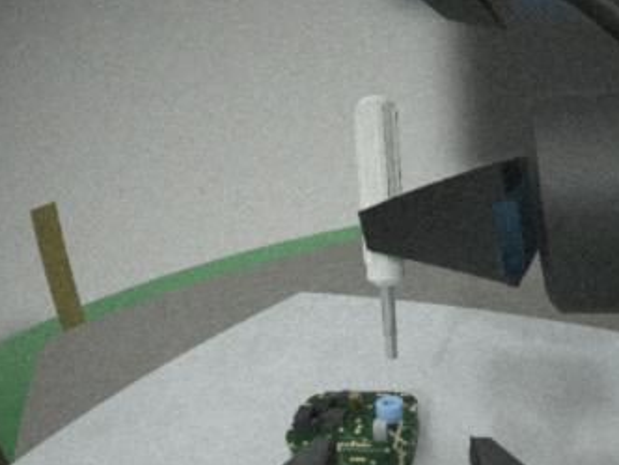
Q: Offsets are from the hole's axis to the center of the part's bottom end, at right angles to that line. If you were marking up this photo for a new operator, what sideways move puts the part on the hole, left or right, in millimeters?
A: Left, 3.0 mm
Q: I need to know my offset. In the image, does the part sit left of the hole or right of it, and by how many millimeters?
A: Right of it, 3.0 mm
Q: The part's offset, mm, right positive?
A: 3.0 mm
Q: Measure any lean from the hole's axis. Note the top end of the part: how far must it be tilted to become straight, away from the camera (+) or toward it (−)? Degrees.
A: -6°
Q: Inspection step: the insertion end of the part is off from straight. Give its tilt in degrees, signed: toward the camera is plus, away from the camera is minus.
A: 6°
